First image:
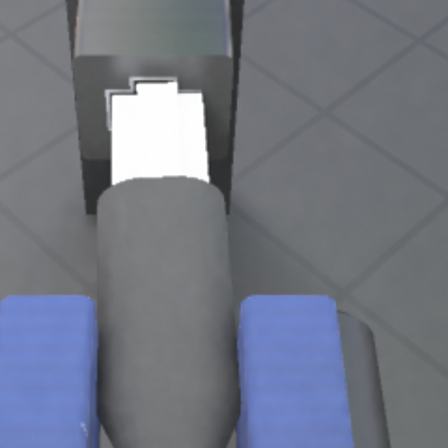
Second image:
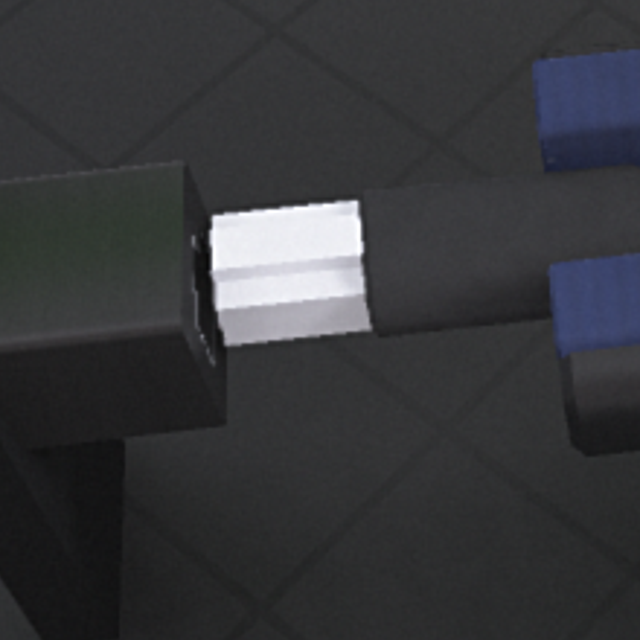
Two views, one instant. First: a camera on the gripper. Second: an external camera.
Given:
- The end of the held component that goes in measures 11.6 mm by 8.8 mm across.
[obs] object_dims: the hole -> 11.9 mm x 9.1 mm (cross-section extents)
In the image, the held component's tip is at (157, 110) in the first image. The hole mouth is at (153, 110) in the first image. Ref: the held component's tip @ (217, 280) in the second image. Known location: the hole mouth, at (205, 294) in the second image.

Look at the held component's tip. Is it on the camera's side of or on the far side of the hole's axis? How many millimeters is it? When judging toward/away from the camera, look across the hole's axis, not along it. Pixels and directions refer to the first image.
1.6 mm to the camera's side
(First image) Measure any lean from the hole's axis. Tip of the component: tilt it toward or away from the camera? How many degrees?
Away, 4°
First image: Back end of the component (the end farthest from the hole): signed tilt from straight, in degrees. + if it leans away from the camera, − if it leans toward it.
4°
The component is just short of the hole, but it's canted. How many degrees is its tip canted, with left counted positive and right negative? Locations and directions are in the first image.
+2°
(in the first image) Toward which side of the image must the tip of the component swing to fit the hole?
Right
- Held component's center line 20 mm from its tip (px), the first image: (162, 234)
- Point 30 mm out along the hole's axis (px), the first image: (151, 294)
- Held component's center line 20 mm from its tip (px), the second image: (415, 259)
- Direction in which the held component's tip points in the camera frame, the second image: [-0.99, 0.11, -0.12]
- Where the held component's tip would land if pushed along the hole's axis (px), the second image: (202, 282)
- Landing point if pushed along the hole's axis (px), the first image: (157, 102)
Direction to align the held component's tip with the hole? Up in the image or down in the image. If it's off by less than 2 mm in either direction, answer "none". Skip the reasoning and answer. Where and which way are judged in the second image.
none
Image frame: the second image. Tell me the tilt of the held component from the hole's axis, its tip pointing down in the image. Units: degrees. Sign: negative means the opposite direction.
0
